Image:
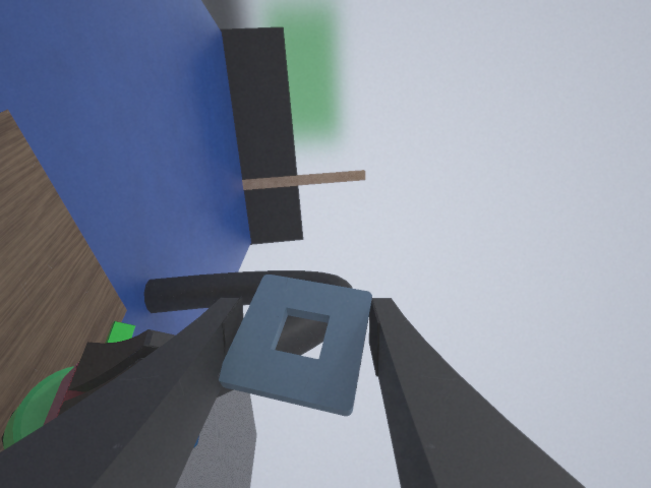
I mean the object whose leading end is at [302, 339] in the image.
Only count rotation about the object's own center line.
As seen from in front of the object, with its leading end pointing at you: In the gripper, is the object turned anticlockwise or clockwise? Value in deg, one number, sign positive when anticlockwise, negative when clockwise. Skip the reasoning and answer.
+13

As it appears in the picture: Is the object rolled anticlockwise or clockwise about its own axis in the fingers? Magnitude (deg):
clockwise, 13°
